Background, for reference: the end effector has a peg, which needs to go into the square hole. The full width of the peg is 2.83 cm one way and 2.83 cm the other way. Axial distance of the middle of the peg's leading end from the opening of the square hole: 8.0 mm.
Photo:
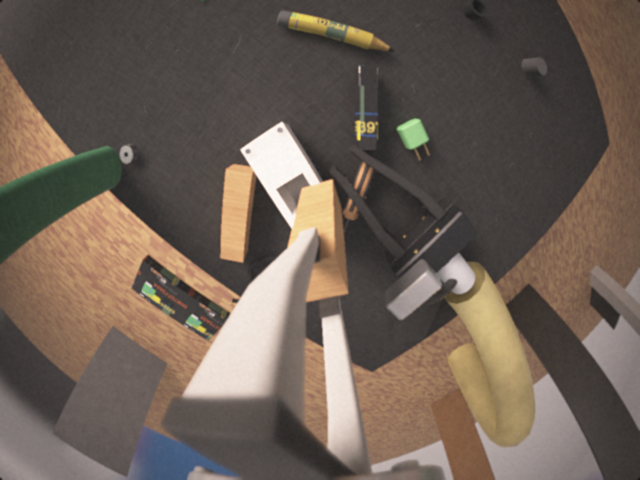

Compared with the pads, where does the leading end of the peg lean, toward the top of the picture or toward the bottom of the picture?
Up
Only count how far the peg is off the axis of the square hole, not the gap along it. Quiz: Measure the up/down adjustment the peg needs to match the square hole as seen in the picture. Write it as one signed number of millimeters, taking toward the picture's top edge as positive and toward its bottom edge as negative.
+1.7 mm
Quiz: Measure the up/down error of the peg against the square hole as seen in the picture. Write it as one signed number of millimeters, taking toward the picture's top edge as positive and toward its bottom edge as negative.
-1.7 mm
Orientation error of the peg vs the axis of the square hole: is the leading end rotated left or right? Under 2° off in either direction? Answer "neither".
neither
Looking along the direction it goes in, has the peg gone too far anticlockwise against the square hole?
No
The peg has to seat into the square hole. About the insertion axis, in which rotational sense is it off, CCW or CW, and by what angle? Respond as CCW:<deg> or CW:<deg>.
CW:13
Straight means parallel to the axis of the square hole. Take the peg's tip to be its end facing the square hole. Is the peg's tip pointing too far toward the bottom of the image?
No
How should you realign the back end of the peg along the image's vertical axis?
Tilt it up
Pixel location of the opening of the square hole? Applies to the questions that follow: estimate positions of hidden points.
(297, 194)
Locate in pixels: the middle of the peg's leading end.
(321, 197)
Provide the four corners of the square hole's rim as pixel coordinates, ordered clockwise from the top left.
(275, 189), (302, 172), (319, 199), (292, 215)
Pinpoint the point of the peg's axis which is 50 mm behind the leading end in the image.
(320, 225)
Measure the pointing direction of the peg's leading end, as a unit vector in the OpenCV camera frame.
[0.03, -0.56, 0.83]
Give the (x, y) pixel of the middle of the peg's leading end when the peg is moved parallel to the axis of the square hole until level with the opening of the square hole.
(321, 195)
